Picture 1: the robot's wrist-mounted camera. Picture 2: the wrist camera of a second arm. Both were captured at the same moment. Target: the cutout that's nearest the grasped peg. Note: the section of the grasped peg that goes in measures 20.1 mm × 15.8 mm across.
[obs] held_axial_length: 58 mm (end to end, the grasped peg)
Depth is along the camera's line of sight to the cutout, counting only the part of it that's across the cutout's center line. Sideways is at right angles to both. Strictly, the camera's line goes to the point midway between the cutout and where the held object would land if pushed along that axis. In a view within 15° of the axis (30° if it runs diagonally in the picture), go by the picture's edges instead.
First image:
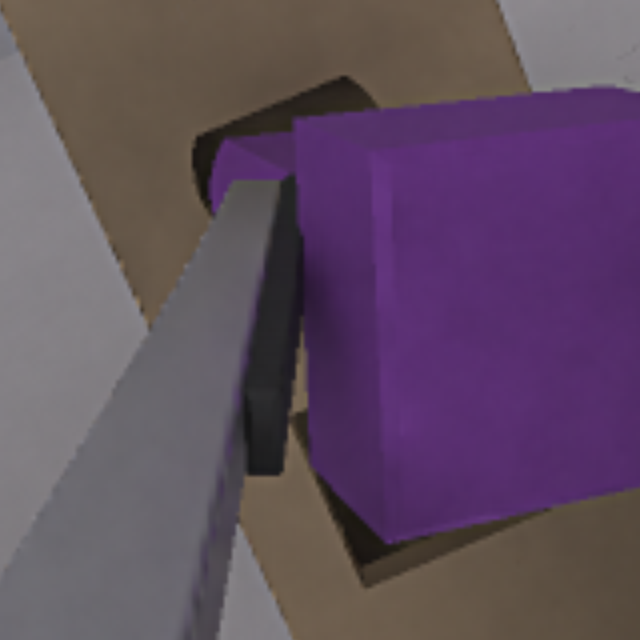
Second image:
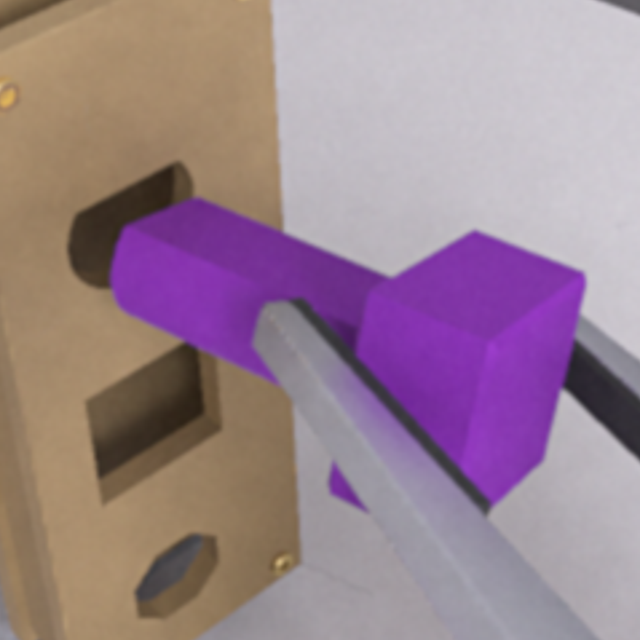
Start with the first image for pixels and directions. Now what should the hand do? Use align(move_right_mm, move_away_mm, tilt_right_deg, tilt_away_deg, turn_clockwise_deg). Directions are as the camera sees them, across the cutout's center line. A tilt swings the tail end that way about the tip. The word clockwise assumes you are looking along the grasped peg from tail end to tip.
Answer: align(-0.1, -1.1, -16, 3, -20)

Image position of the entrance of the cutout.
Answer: (293, 159)

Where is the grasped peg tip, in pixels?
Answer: (300, 183)

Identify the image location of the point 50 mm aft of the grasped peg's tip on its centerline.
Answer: (516, 297)

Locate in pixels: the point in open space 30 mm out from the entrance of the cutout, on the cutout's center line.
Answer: (317, 252)

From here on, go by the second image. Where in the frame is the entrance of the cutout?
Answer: (132, 222)

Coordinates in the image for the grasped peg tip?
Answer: (155, 246)

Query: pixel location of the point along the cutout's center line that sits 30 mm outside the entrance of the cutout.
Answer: (265, 333)

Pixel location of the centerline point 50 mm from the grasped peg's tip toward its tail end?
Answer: (469, 385)

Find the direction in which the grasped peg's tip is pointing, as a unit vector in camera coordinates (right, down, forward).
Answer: [-0.83, -0.30, 0.47]

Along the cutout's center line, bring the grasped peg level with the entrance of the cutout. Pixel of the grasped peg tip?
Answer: (133, 228)

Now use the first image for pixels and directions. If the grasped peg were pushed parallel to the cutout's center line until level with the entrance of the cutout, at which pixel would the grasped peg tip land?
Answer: (296, 168)

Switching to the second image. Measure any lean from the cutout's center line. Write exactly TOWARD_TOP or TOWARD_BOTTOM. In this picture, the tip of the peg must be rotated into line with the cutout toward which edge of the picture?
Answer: TOWARD_TOP

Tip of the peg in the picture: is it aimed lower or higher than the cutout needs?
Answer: lower
